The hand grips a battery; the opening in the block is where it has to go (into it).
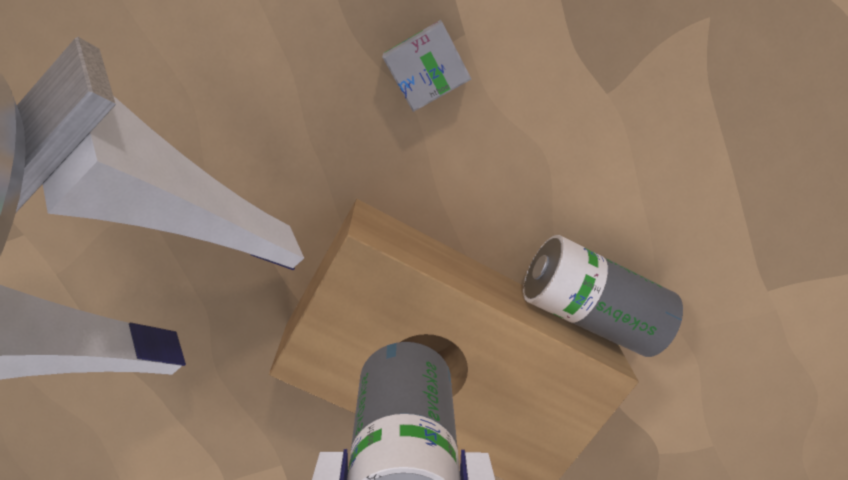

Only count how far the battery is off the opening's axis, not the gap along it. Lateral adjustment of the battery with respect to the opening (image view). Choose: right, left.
Right

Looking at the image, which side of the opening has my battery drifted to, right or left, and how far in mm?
Left, 6.3 mm

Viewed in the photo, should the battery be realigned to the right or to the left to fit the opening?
Right

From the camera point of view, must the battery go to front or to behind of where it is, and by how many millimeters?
To behind, 15.8 mm
